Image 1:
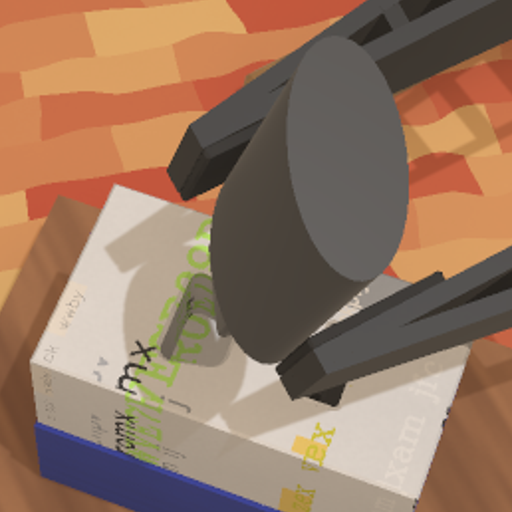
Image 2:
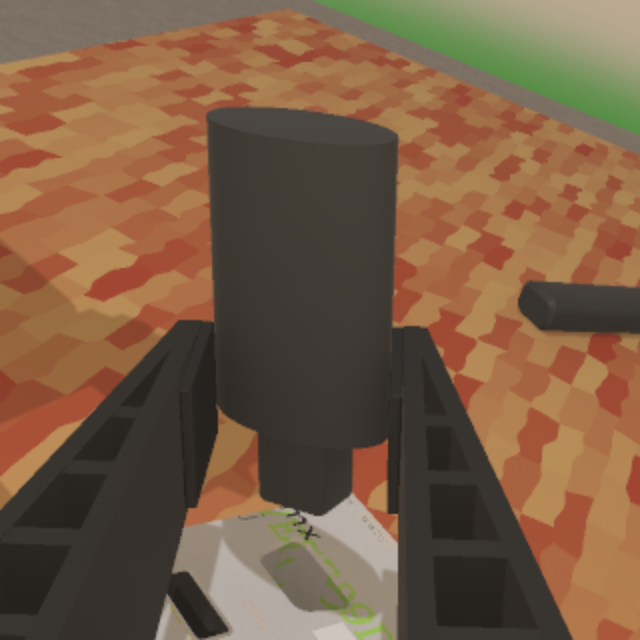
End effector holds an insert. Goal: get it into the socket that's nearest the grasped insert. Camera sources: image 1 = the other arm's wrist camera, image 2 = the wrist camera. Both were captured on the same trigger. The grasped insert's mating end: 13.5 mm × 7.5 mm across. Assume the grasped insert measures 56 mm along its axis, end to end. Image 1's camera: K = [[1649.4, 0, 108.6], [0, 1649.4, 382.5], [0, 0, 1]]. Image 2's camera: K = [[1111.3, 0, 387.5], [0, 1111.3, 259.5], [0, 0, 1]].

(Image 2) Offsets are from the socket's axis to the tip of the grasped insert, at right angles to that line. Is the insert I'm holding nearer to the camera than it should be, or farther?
It's nearer than it should be.
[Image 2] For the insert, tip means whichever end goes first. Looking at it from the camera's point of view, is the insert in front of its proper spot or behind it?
front
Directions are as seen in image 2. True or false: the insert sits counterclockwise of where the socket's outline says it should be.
True.
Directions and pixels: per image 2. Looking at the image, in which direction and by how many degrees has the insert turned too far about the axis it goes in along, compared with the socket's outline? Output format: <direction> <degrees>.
counterclockwise 28
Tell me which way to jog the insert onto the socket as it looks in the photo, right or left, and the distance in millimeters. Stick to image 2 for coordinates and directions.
Right, 4.5 millimeters
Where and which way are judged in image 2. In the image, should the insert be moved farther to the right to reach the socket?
Yes
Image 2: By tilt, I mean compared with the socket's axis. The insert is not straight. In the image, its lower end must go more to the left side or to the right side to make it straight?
left
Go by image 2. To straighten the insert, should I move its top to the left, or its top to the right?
Top to the right
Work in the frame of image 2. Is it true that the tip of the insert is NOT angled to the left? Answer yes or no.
yes
